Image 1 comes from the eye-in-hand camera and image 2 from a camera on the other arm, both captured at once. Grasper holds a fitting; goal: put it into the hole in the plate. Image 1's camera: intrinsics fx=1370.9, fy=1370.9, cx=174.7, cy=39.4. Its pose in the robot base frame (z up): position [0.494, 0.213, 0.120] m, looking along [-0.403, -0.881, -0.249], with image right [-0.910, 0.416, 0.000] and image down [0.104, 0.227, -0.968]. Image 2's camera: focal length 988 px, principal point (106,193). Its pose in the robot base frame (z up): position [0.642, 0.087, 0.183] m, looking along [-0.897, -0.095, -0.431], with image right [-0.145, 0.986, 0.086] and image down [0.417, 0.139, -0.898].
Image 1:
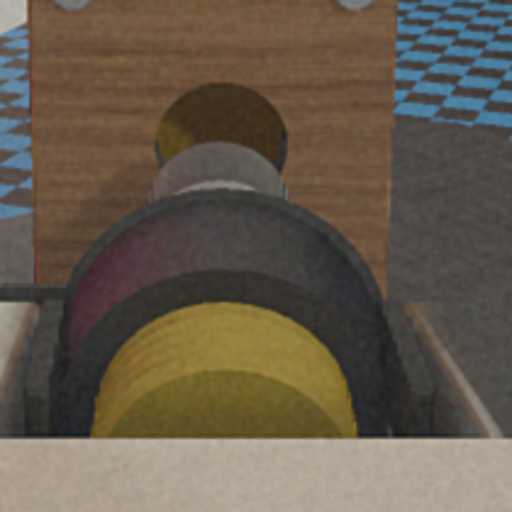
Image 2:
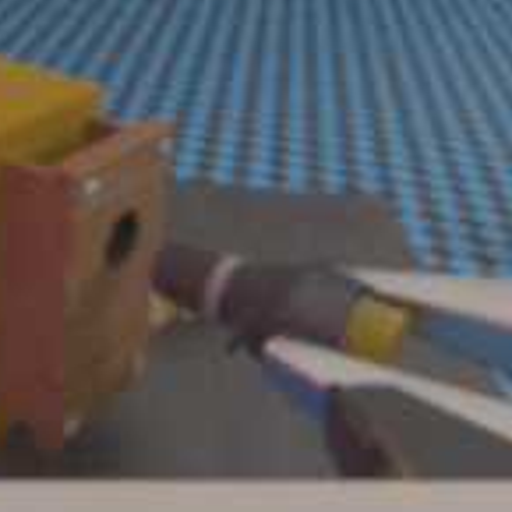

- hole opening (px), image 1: (221,146)
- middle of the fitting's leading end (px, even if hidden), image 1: (218,200)
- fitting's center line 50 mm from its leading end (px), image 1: (223,426)
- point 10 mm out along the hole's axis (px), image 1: (224,174)
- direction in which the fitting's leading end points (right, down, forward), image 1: [0.02, -0.25, 0.97]
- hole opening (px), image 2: (122,240)
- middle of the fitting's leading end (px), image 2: (164,265)
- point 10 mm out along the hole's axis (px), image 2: (156,253)
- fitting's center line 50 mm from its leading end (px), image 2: (354,341)
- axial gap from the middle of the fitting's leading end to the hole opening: 13.0 mm
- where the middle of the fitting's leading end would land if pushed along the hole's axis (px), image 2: (119,248)
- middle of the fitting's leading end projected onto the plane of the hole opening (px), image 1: (215,162)
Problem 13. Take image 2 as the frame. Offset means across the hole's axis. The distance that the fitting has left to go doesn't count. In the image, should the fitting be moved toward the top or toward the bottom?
Top
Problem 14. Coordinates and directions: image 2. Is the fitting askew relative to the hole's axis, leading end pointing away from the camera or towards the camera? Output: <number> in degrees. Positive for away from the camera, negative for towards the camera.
1.1
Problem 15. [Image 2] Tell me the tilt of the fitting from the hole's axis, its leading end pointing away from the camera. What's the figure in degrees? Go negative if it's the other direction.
1.1
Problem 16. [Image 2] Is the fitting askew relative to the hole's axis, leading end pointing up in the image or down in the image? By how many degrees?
up, 0.6 degrees
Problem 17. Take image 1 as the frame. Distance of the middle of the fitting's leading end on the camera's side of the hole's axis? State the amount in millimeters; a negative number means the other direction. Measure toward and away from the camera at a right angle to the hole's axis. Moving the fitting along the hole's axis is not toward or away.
-2.0
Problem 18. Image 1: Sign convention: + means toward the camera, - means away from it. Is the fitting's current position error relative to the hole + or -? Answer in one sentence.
The error is -.
